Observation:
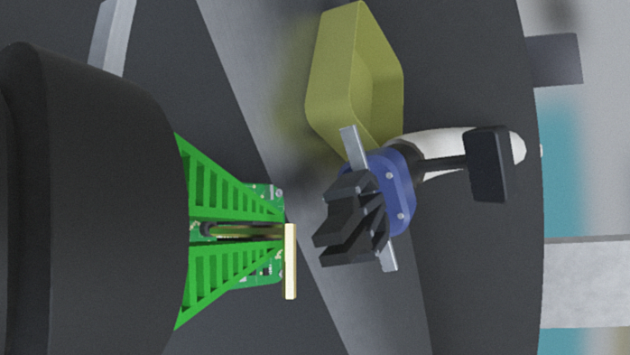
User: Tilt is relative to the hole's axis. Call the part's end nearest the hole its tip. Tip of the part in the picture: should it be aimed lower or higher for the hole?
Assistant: lower
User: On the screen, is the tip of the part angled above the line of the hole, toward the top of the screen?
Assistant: Yes
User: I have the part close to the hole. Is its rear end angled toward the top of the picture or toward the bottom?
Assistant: Bottom
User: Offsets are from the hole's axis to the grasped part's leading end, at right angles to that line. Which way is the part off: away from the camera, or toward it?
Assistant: toward
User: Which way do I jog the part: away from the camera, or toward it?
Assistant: away
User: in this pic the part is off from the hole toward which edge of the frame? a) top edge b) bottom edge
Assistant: b
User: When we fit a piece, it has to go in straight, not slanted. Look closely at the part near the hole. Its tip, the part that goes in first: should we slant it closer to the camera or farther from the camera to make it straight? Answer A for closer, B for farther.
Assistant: A
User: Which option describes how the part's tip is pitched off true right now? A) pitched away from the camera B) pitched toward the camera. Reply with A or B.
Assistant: A
